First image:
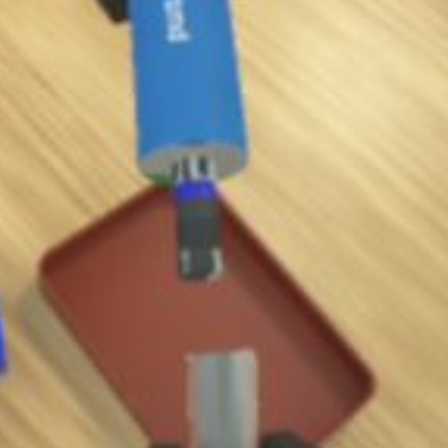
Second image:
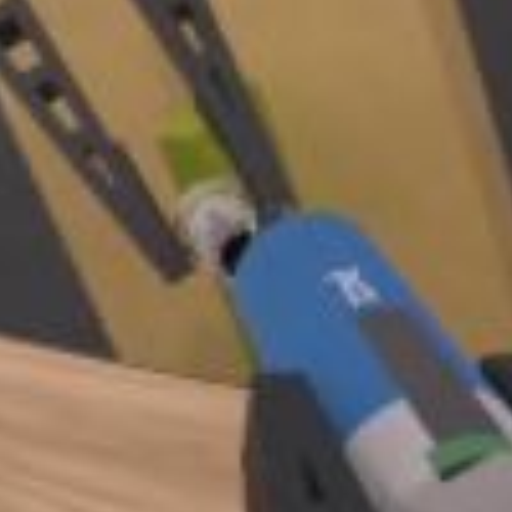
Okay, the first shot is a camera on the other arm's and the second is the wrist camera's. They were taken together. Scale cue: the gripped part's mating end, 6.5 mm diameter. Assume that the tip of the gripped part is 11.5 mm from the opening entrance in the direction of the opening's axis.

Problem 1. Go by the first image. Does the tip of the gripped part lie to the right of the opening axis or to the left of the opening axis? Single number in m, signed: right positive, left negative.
-0.003

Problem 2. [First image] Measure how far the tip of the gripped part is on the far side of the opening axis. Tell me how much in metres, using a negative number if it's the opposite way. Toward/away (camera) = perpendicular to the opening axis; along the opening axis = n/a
-0.006
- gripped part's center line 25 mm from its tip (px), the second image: (322, 305)
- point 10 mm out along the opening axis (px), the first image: (218, 287)
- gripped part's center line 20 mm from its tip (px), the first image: (192, 151)
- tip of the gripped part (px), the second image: (273, 226)
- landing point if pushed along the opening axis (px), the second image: (255, 209)
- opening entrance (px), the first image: (221, 352)
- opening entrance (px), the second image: (244, 254)

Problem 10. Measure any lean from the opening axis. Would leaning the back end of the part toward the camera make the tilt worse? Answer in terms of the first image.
No

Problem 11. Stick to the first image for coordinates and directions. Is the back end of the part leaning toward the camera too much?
No
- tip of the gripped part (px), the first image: (199, 276)
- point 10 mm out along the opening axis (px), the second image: (259, 271)
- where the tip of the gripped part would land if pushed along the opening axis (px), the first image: (203, 354)

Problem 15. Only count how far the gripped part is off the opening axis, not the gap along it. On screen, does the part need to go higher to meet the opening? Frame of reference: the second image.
No

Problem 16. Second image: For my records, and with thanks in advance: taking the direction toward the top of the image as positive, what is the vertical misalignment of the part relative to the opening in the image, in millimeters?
+6 mm
